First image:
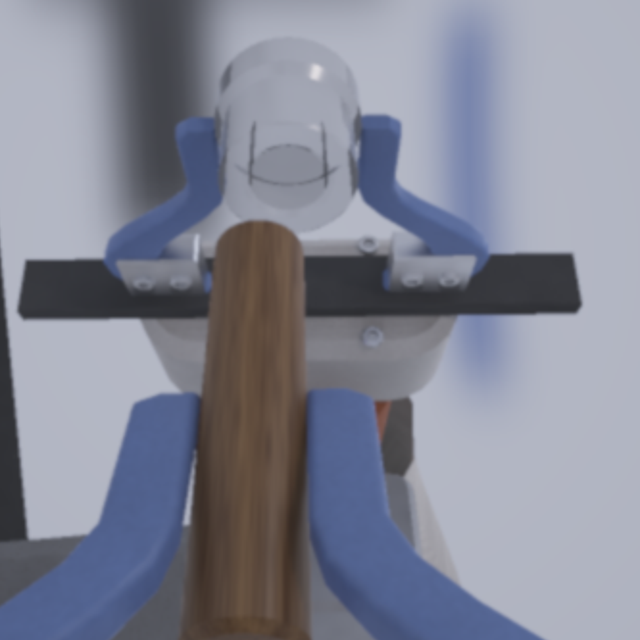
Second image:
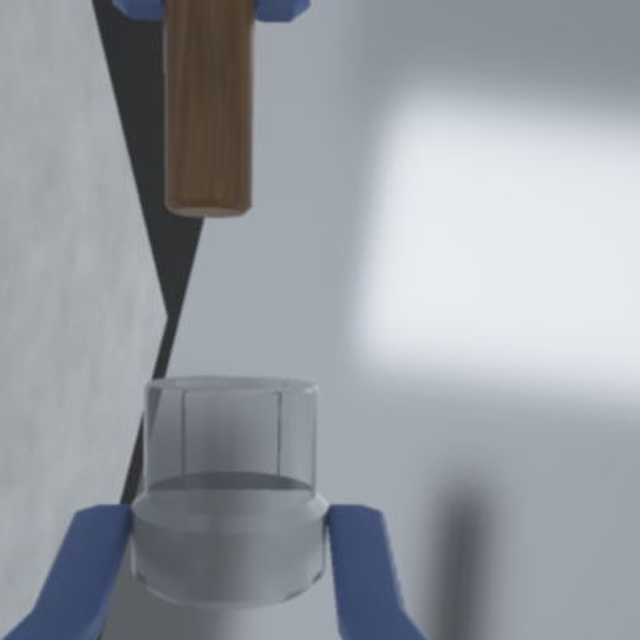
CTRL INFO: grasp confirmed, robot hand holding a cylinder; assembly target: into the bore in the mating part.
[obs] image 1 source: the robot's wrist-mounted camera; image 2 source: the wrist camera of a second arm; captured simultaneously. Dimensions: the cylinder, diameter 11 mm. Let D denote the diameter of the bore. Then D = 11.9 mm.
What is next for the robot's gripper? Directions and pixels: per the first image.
Move the cylinder 3.8 mm right and 5.5 mm away from the camera. Then push it straight in.

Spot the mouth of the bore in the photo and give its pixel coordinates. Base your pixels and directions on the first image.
x=288, y=182

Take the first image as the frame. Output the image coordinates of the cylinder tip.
x=259, y=248

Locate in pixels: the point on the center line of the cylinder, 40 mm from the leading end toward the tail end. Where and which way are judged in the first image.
x=248, y=547

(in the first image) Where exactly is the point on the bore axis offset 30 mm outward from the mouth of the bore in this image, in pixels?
x=288, y=332

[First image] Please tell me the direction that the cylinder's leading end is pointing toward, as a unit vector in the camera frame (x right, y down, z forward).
[-0.01, -0.67, 0.74]

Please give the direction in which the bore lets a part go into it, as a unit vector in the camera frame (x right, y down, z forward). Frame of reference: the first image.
[-0.01, -0.67, 0.74]

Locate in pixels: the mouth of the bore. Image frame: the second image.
x=231, y=383

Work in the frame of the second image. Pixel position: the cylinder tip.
x=208, y=212

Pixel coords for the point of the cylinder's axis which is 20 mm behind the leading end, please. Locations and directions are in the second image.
x=209, y=46

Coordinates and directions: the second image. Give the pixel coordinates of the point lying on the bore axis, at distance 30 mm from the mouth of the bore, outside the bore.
x=234, y=126

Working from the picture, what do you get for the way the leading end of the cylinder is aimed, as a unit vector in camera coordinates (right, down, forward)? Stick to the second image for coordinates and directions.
[-0.02, 0.99, 0.11]

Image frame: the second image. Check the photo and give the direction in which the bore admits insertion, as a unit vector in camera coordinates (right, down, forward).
[-0.02, 0.99, 0.11]

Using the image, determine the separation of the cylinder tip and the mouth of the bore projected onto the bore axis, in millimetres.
20.9 mm

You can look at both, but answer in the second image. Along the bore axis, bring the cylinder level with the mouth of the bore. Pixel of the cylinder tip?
x=207, y=378

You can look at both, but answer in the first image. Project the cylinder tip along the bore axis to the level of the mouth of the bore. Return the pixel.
x=262, y=151

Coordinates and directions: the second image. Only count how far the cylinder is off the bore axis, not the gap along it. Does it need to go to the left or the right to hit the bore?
right

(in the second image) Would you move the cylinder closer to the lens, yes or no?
Yes

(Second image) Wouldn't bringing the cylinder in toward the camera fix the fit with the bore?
Yes
